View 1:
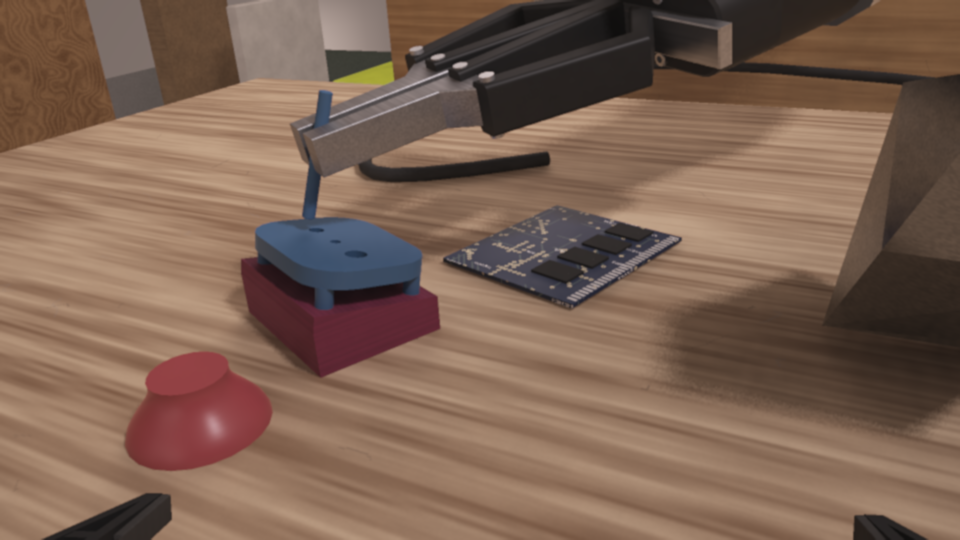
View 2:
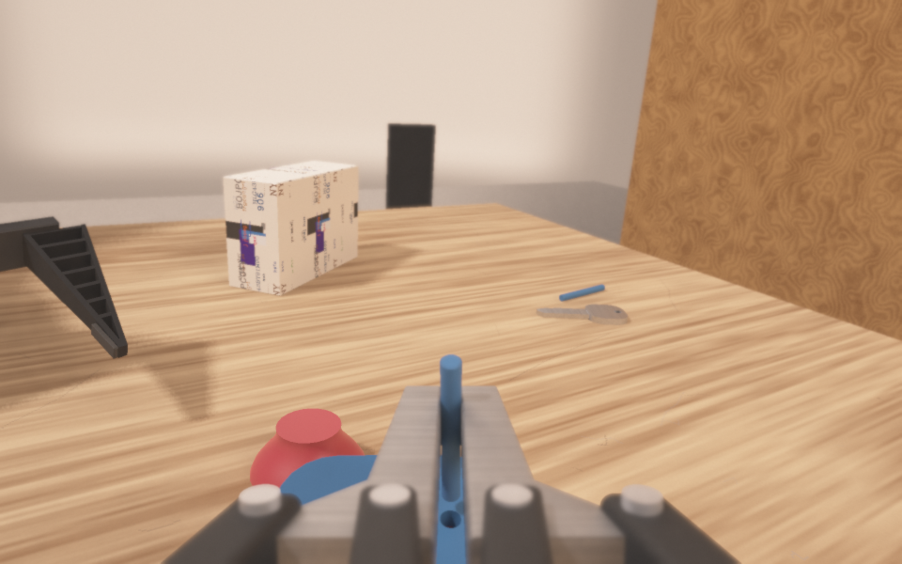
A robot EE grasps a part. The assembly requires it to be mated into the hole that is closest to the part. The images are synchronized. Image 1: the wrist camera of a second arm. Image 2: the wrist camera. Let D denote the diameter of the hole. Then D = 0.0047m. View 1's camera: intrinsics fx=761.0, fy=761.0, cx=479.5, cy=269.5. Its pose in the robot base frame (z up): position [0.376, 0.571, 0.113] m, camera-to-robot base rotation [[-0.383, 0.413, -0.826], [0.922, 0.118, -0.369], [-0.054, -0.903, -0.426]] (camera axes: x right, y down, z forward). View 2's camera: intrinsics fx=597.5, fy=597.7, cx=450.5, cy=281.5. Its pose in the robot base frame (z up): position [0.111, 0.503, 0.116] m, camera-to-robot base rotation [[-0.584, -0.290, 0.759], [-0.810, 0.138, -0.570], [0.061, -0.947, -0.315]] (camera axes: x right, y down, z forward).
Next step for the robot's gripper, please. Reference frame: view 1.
Swing the part's back end 6° left and 2° farther from the camera, pivoting on its leading end. Move the part 0.003 m right and 0.001 m farther from the camera. Then guide it straight in.
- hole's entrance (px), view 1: [316, 230]
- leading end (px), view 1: [308, 217]
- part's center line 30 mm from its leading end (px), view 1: [321, 120]
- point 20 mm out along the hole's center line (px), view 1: [318, 166]
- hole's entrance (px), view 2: [450, 519]
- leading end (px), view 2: [451, 494]
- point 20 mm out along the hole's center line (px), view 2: [458, 451]
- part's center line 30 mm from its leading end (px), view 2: [450, 395]
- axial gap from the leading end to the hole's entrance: 0.004 m
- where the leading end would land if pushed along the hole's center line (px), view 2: [449, 508]
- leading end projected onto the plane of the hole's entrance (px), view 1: [308, 230]
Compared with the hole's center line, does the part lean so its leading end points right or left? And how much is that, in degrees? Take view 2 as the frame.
right, 4°
